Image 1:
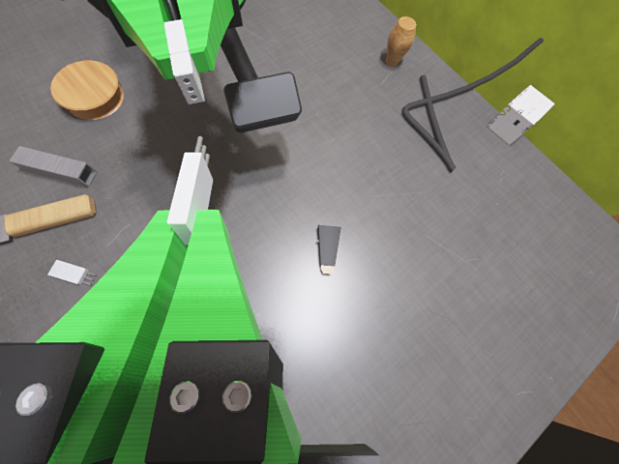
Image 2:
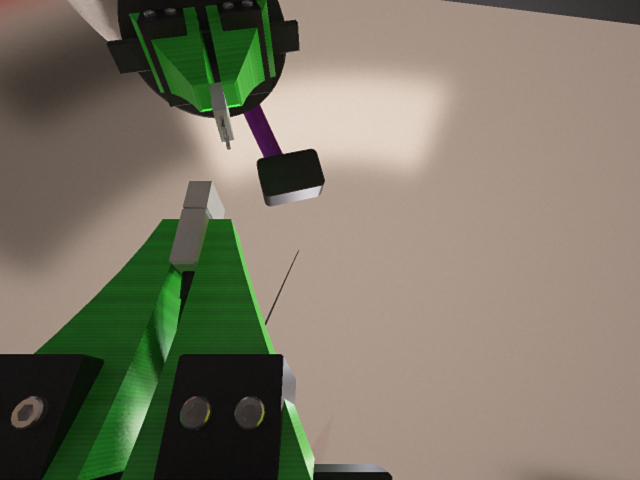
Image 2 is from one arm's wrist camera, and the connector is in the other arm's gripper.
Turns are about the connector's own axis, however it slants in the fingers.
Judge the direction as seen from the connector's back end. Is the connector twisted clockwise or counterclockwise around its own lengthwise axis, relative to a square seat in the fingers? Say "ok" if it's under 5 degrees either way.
ok

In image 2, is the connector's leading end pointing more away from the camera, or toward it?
toward
